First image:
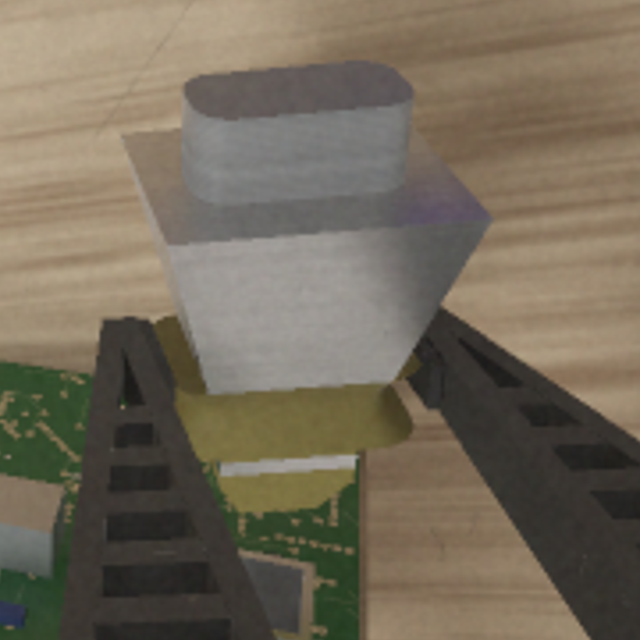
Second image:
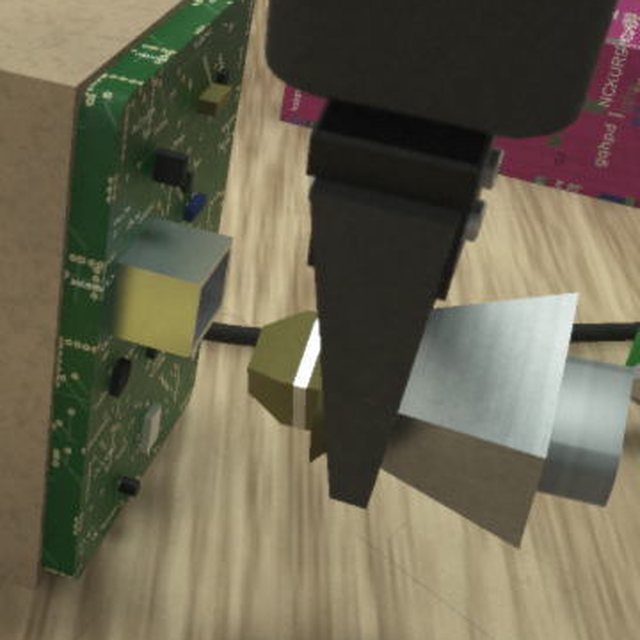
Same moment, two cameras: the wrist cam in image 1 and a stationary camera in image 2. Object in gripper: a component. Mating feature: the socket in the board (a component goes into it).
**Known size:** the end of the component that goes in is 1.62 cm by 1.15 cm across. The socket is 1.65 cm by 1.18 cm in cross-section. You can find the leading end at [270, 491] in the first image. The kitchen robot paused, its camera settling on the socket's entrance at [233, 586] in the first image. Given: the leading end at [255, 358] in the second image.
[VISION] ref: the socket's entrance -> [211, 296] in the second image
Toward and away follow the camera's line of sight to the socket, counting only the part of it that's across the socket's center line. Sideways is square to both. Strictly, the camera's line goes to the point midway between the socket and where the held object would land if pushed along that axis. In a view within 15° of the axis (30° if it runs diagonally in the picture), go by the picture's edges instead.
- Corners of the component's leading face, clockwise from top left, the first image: [225, 476], [298, 471], [315, 508], [240, 513]
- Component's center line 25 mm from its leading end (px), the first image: [279, 337]
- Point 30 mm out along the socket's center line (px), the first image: [246, 395]
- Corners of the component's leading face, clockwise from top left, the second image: [263, 325], [263, 351], [247, 392], [247, 367]
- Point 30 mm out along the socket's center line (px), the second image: [383, 343]
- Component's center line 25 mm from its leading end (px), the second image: [402, 390]
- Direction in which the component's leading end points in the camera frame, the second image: [-0.93, -0.22, 0.31]
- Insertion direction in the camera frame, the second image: [-0.92, -0.28, 0.28]
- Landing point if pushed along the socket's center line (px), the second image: [199, 343]
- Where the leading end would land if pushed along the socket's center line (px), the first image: [265, 552]

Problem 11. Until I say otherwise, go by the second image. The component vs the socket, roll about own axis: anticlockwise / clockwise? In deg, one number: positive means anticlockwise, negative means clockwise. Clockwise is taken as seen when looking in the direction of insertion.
20.1

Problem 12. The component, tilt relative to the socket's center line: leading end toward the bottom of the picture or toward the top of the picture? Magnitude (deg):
3.7° down

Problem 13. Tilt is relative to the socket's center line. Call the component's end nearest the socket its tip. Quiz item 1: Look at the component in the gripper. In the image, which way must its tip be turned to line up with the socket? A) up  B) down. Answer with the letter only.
A

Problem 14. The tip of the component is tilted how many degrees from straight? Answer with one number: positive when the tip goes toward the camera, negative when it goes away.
-1.6°

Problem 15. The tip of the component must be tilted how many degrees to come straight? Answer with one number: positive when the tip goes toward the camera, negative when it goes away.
+1.6°

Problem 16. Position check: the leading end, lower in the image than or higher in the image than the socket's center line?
Lower

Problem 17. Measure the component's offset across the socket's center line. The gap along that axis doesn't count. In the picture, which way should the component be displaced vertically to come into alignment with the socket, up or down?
Up

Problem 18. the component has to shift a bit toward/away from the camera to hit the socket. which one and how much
toward, 1.1 mm

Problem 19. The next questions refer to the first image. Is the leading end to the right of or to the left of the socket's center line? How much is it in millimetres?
3.5 mm right

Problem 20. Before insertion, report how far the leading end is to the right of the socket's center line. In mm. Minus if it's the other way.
3.5

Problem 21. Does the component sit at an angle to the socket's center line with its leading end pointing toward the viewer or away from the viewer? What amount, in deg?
4.0° away
